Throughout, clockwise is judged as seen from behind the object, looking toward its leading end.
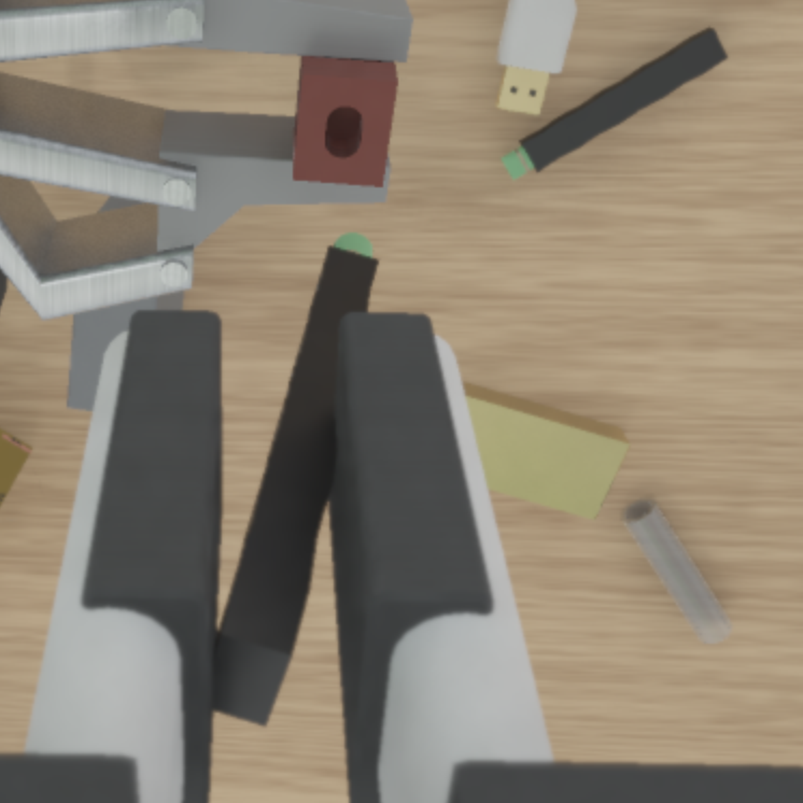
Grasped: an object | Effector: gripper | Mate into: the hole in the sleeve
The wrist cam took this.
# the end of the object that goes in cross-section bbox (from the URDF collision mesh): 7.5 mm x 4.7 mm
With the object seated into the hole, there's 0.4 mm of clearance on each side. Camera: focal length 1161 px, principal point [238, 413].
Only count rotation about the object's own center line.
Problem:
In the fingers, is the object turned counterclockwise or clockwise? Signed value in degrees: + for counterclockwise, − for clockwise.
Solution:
-12

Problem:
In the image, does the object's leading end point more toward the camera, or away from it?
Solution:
Away

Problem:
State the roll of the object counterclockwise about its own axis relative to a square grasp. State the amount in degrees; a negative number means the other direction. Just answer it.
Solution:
-12
